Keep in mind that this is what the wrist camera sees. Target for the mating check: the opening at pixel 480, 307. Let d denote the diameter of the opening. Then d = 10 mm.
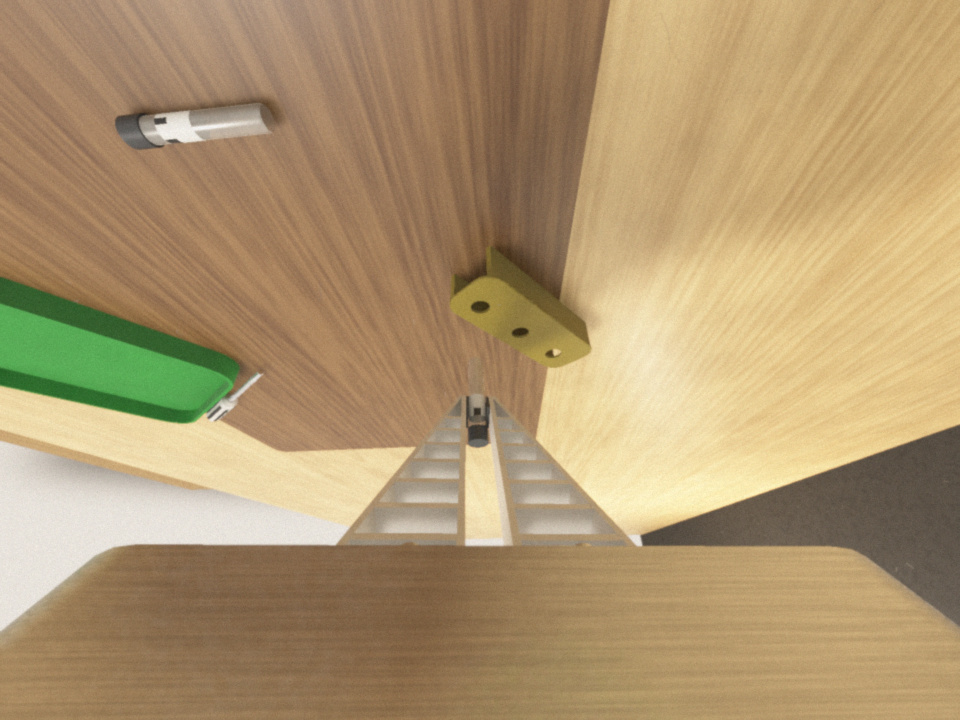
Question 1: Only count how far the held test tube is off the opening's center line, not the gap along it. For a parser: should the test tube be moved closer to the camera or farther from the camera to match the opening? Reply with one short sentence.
It should be moved closer to the camera.
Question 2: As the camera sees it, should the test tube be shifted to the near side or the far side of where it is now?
the near side
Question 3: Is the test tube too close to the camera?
No.
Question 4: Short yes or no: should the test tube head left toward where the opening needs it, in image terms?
No
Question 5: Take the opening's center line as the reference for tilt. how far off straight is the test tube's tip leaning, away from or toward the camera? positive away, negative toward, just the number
+5°
